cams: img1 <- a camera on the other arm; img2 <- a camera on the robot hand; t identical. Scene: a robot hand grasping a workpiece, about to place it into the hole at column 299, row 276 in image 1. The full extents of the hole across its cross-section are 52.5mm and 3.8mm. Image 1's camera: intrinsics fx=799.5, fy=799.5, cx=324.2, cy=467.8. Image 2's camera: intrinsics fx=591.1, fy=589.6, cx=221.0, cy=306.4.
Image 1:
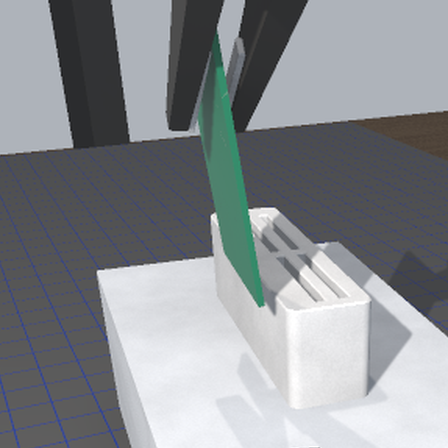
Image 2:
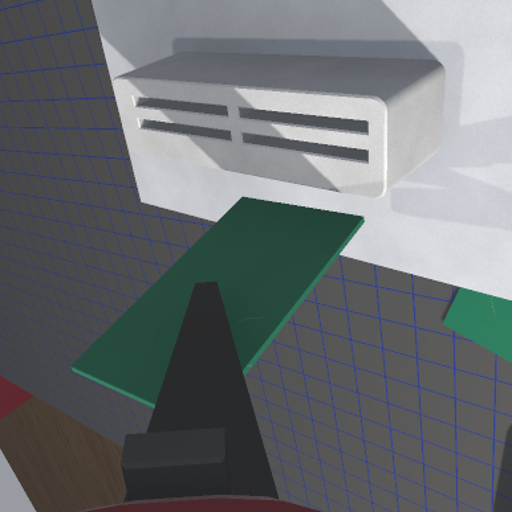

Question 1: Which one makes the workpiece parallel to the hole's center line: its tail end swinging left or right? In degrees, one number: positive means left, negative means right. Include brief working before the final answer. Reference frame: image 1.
Tip at (243, 278)
50 mm back along its center line: (218, 148)
If it were straight, that would be at (234, 142)
The difference has a component of 15.5 px left
At about 2.86 px/mm, that's 15.5 / 2.86 = 5.4 mm
Its tail end leans asin(5.4 / 50) = 6° that way, so its tip points right
Final answer: -6
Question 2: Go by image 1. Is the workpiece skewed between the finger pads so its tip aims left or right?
right
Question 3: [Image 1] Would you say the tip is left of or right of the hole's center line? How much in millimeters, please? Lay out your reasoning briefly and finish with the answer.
Tip at (243, 278), hole at (299, 276)
Gap along the axis ≈ 2.3 mm
Pushed straight in, it lands at (243, 283)
Its miss has a component of 55.6 px left
Scale that way ≈ 2.54 px/mm
Offset = 55.6 / 2.54 = 21.9 mm
Final answer: 21.9 mm left
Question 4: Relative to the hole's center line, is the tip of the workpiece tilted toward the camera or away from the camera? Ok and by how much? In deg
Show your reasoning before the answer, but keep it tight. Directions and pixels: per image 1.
If it were straight, the workpiece would be seen about 69° from end-on
It's seen about 63° from end-on
Its tail end leans 69 - 63 = 6° toward the camera, so its tip points away from the camera
Final answer: 6° away
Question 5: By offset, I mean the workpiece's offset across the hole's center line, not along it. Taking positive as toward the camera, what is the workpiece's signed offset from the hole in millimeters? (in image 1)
+6.0 mm
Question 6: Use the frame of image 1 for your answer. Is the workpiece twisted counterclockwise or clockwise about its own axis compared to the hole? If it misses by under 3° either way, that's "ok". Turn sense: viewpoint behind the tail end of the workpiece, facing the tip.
ok
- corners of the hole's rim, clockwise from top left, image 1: (275, 256), (284, 255), (325, 299), (316, 301)
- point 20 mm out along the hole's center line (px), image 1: (297, 226)
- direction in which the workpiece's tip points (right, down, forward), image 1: [0.10, 0.75, 0.65]
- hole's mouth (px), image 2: (299, 146)
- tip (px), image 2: (300, 208)
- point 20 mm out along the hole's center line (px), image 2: (264, 168)
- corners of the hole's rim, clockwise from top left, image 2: (240, 133), (366, 150), (367, 162), (242, 143)
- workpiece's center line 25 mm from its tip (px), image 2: (264, 247)
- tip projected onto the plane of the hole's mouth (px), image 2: (303, 205)
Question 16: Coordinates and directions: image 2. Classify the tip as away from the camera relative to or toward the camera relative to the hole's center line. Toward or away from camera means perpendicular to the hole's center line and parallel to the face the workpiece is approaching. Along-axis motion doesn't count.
away
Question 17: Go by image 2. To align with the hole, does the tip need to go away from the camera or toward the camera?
toward
